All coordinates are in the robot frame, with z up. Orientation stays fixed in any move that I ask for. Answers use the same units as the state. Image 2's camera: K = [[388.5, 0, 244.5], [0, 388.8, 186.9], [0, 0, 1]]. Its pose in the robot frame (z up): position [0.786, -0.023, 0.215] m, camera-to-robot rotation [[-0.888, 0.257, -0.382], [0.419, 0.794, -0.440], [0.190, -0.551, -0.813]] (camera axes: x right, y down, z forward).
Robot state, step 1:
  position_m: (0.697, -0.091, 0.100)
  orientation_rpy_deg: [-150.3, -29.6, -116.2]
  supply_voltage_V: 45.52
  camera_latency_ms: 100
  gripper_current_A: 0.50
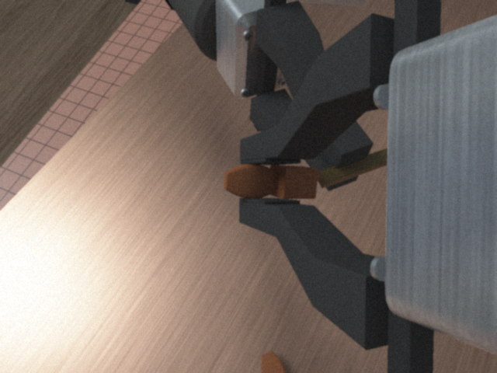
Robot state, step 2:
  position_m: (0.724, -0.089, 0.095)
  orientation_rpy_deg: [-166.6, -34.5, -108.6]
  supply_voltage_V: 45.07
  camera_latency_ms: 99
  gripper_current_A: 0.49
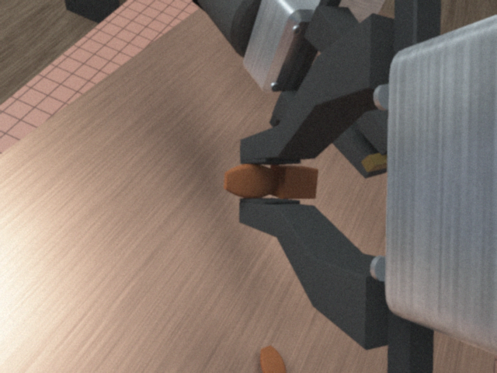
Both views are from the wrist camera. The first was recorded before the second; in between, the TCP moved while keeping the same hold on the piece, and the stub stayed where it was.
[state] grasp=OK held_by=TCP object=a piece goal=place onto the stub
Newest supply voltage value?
45.07 V
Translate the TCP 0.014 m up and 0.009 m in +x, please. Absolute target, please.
(0.733, -0.089, 0.109)
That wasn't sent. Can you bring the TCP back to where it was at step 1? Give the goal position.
(0.697, -0.091, 0.100)
